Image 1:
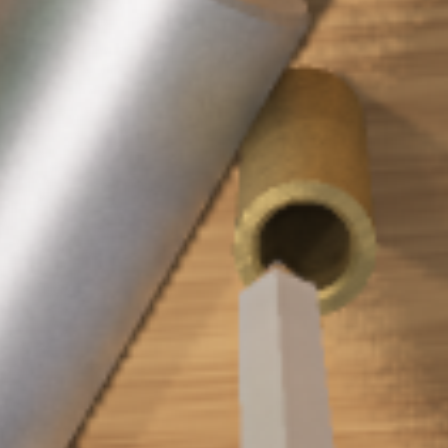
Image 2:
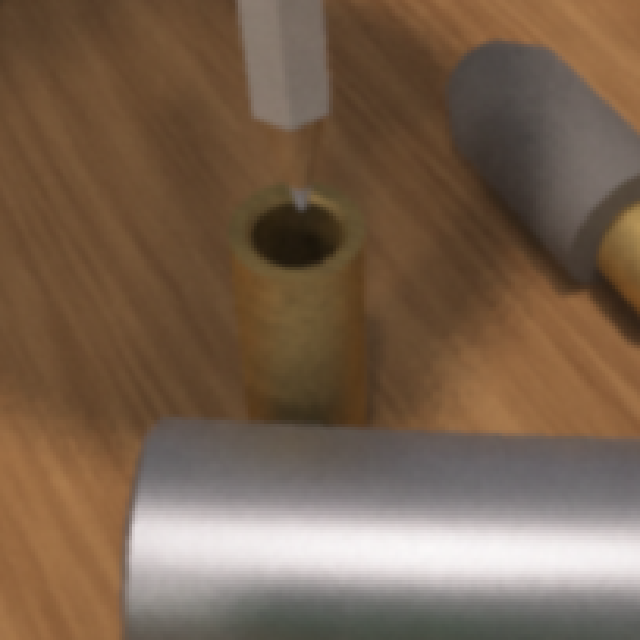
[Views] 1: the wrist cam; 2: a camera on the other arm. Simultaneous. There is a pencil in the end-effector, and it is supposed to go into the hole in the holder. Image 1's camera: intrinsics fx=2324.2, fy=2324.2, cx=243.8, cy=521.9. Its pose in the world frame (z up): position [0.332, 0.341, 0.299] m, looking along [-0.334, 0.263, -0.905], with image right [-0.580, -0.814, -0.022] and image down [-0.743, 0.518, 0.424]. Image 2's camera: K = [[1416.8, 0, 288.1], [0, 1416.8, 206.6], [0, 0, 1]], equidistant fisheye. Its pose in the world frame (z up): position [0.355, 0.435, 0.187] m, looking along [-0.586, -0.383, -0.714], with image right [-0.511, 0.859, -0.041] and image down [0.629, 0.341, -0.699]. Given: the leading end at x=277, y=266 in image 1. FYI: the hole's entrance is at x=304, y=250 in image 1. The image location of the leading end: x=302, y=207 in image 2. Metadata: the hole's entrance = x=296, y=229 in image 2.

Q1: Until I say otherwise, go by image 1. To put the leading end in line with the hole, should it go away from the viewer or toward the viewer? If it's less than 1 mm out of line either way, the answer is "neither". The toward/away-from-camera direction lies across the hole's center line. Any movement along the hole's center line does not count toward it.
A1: neither
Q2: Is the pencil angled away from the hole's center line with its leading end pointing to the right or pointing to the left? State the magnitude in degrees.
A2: Left, 2°
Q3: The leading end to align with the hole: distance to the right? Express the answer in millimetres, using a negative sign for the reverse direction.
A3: +2.6
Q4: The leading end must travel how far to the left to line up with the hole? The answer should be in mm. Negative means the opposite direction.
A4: -2.6
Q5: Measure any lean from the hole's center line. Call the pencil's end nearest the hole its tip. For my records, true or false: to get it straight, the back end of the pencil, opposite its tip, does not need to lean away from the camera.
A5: False
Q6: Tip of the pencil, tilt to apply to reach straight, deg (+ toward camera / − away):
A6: 2°
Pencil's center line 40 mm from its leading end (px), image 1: x=285, y=415
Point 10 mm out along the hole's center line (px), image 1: x=305, y=284
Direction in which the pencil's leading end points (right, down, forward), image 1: [0.00, -0.40, 0.92]
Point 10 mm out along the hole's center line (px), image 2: x=292, y=157
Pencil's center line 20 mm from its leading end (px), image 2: x=285, y=45
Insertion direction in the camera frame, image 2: [0.04, 0.70, 0.71]
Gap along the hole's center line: 5.8 mm
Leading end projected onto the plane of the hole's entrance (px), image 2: x=304, y=247
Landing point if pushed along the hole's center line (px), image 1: x=277, y=247
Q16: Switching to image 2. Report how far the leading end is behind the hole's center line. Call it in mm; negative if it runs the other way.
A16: -2.6
